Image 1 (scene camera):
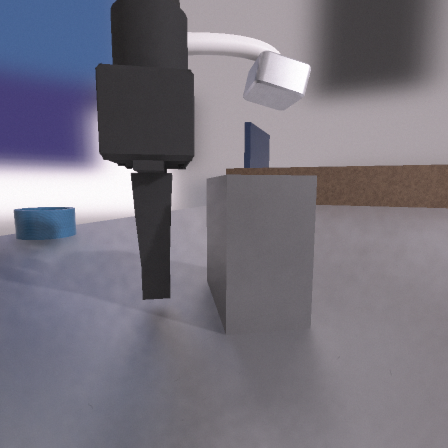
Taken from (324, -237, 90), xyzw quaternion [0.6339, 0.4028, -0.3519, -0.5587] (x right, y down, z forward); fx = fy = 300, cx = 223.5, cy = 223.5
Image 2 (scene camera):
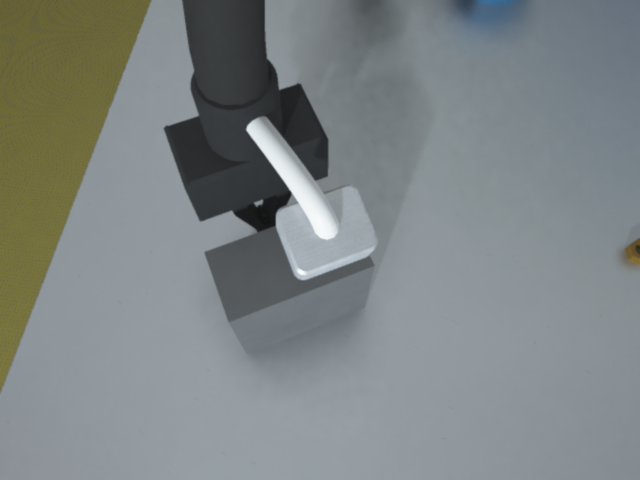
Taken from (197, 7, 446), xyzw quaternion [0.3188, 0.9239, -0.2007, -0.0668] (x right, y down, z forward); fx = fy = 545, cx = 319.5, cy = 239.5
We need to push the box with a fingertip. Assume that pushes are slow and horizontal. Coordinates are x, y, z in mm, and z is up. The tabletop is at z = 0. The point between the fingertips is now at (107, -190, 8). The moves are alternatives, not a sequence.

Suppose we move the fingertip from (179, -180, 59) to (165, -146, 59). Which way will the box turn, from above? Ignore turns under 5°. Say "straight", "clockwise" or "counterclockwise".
counterclockwise

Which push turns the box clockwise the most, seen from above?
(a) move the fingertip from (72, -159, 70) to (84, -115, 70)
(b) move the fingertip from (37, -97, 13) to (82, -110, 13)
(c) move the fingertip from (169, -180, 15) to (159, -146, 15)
(a)

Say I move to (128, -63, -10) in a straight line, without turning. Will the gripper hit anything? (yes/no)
yes
